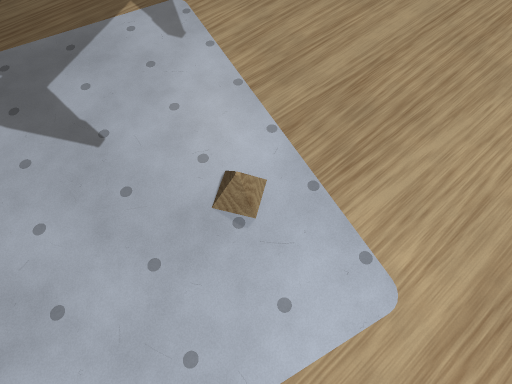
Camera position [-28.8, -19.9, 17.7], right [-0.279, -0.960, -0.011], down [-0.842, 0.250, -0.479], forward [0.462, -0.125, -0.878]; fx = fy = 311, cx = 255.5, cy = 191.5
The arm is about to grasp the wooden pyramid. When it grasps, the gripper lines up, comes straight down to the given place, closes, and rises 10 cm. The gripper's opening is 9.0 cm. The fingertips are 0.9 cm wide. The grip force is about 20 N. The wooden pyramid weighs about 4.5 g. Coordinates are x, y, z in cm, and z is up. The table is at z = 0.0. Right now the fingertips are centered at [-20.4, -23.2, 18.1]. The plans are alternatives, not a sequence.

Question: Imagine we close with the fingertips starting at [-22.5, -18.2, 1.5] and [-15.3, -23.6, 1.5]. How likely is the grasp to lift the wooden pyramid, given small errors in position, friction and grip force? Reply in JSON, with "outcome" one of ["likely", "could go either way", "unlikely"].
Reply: {"outcome": "could go either way"}

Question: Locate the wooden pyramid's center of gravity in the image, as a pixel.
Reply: [239, 188]

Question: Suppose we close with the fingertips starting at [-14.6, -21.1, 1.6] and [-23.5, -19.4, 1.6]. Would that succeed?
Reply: No
